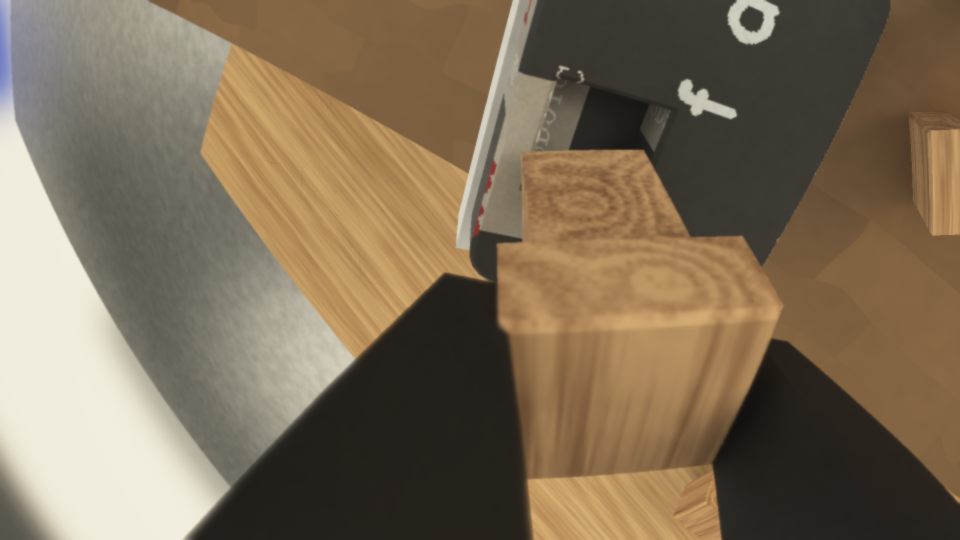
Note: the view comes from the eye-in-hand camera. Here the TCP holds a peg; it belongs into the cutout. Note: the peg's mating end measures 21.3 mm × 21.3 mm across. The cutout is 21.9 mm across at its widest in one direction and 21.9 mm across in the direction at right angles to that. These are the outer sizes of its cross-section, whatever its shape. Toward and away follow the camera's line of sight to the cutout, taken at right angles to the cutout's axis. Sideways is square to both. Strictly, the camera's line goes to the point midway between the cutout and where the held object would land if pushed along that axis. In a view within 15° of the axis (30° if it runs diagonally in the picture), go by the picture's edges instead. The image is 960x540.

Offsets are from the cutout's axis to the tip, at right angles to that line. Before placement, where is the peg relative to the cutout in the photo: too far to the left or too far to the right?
It's too far to the left.
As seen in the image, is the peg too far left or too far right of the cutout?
Too far left
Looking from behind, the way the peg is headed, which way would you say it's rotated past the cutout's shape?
Counterclockwise.
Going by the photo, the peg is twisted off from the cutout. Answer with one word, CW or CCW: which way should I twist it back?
CW
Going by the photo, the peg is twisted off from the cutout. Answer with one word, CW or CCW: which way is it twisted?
CCW
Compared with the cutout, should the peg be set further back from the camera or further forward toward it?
Further forward
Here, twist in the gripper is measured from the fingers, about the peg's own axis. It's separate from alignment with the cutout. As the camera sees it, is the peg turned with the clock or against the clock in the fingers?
against
